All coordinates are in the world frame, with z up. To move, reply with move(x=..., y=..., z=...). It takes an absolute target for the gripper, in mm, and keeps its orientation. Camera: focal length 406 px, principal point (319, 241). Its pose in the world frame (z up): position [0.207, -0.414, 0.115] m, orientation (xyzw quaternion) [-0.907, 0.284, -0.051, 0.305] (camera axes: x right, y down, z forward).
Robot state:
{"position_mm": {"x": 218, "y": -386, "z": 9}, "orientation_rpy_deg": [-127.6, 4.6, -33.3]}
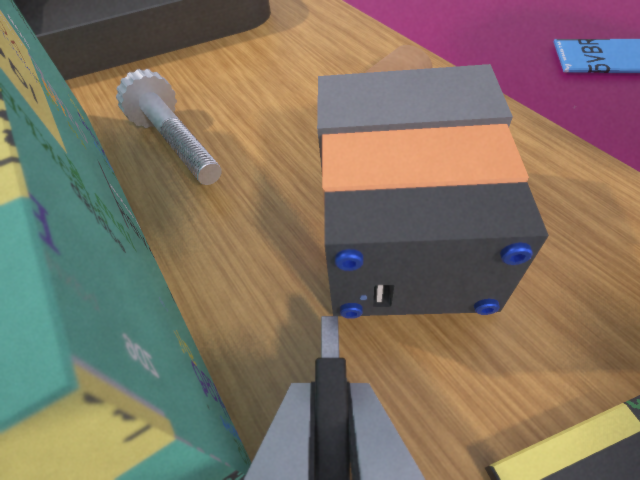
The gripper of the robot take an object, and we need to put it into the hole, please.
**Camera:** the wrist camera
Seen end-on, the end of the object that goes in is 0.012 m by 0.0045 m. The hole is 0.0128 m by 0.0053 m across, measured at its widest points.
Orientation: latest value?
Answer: [-127.6, 4.6, -33.3]
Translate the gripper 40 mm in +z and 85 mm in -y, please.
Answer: move(x=218, y=-471, z=49)
